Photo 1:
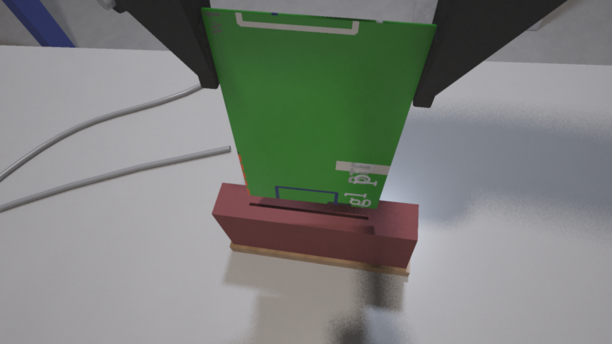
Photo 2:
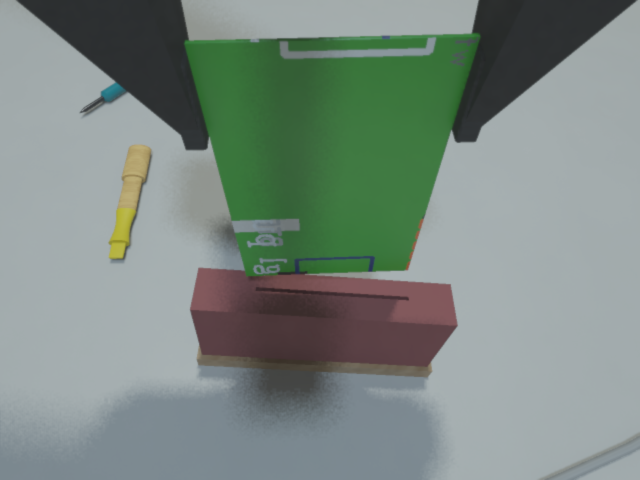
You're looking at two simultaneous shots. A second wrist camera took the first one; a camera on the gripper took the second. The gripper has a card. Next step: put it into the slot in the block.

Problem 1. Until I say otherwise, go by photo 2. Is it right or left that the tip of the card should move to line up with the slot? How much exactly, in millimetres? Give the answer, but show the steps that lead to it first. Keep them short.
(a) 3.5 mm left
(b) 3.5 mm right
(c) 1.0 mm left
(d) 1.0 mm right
Tip at (327, 272), slot at (333, 293)
Gap along the axis ≈ 12.1 mm
Pushed straight in, it lands at (323, 290)
Its miss has a component of 9.8 px left
Scale that way ≈ 2.82 px/mm
Offset = 9.8 / 2.82 = 3.5 mm
Final answer: b

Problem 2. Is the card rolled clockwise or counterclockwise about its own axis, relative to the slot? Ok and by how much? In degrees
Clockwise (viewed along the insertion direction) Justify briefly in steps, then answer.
Across its tip, its midline runs from (250, 275) to (403, 269)
Matched to the slot, that would run from (251, 271) to (404, 273)
So it's rolled about 3° counterclockwise
Final answer: 3 degrees counterclockwise

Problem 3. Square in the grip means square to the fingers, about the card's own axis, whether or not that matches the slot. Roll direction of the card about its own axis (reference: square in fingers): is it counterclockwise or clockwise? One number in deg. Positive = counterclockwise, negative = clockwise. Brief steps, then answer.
Across its tip, its midline runs from (250, 275) to (403, 269)
Square in the fingers, that would run from (250, 275) to (403, 269)
So it's rolled about 0°
Final answer: 0

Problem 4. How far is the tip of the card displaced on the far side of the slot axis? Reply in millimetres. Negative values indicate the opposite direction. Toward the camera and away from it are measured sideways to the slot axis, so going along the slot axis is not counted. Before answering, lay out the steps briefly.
Photo 2: tip at (327, 272), slot at (333, 293)
Photo 1: tip at (311, 201), slot at (307, 211)
Let g be the gap along the axis, d the offset away from photo 2's camera, and s the offset to the right in photo 2
s ≈ -3.5 mm
In photo 2 it looks 6.4 mm out along the axis: 0.51 g + 0.86 d + 0.02 s = 6.4
In photo 1 it looks 3.5 mm out along the axis: 0.45 g - 0.76 d + 0.47 s = 3.5
Solving: g = 12.1 mm, d = 0.4 mm
Final answer: 0.4

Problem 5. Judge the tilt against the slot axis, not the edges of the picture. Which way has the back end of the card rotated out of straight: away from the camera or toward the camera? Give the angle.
Toward the camera, 4°

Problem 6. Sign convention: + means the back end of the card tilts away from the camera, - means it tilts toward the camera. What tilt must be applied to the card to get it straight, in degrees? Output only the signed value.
+4

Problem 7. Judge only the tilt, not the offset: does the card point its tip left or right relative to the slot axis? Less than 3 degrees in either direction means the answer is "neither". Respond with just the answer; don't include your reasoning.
Right

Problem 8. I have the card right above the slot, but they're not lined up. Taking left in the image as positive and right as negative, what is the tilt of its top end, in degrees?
5°
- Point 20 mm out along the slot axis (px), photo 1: (302, 189)
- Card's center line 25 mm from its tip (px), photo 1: (312, 167)
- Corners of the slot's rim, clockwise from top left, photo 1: (251, 202), (366, 216), (366, 219), (250, 205)
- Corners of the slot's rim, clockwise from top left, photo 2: (258, 287), (406, 296), (406, 300), (258, 290)
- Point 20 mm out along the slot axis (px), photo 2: (340, 262)
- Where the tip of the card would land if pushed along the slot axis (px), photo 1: (314, 213)

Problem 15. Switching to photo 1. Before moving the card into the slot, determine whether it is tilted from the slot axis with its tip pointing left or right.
Left

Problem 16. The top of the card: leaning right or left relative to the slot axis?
Right
